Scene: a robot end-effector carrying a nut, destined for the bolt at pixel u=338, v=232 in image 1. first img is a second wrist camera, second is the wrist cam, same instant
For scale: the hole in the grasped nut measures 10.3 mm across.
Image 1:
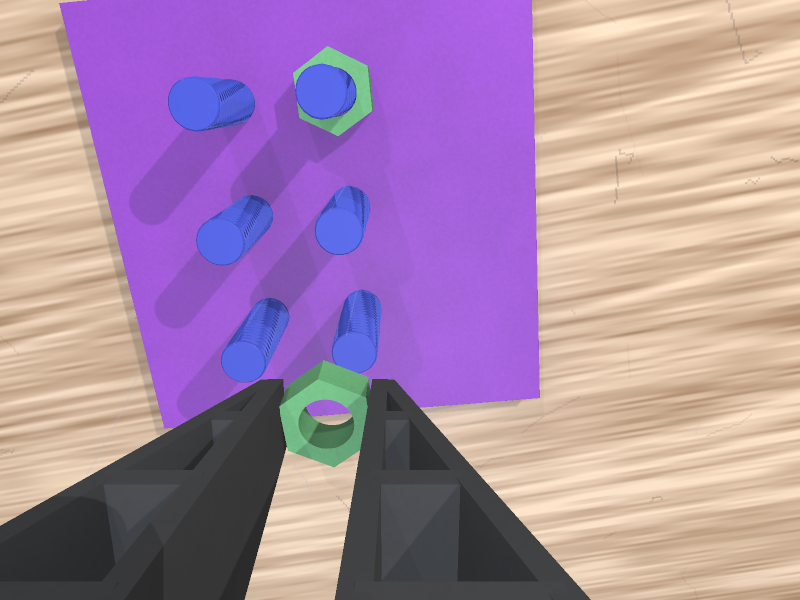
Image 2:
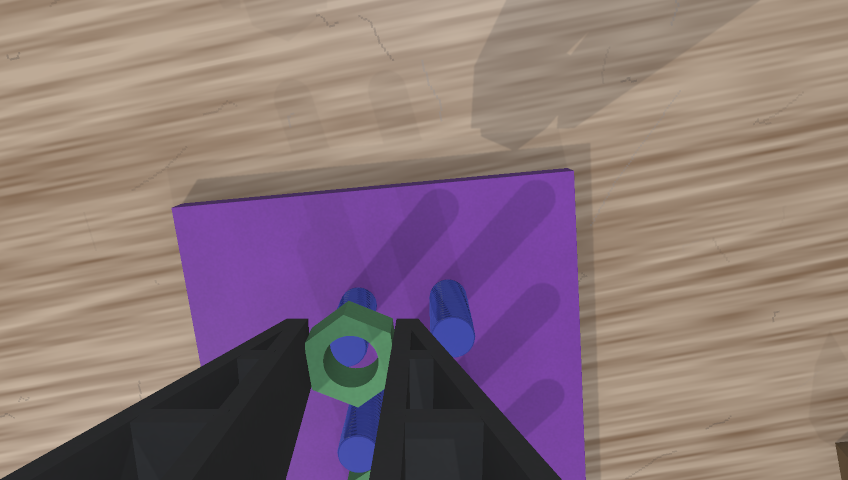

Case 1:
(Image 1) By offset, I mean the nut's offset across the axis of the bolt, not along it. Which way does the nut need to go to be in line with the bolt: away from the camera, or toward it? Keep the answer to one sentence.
It needs to go toward the camera.
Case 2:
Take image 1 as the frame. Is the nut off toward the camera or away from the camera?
away from the camera
